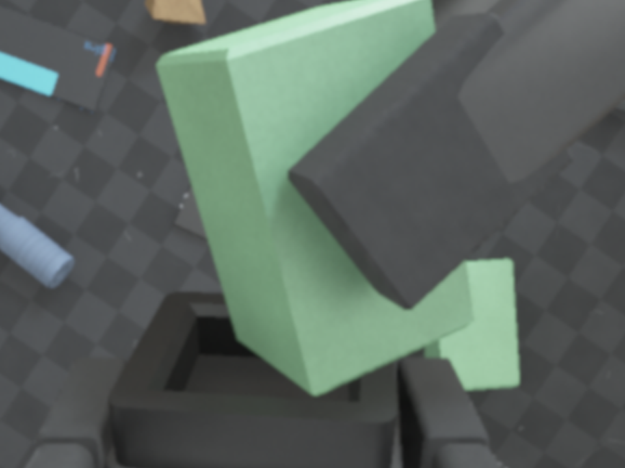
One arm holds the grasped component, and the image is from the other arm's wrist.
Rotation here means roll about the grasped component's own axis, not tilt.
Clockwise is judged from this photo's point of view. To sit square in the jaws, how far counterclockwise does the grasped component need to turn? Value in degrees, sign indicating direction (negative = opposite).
-7

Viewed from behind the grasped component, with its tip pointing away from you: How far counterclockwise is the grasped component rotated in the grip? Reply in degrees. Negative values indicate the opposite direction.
7

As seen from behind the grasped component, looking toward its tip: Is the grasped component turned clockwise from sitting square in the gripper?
no

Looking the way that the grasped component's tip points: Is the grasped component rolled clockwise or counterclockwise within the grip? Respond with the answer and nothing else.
counterclockwise
